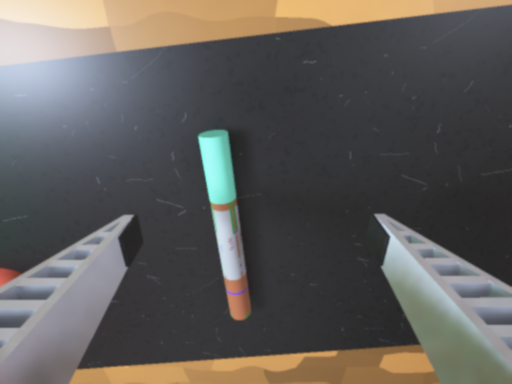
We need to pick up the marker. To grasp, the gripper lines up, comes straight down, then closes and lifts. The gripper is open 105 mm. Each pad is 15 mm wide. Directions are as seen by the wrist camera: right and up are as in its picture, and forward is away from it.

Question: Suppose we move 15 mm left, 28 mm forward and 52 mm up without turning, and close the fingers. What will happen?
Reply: It's held firmly, and lifts cleanly.

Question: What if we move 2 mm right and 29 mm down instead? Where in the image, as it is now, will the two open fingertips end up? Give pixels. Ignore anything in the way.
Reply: [145, 290] and [371, 289]

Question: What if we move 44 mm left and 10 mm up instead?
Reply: [46, 206] and [273, 206]
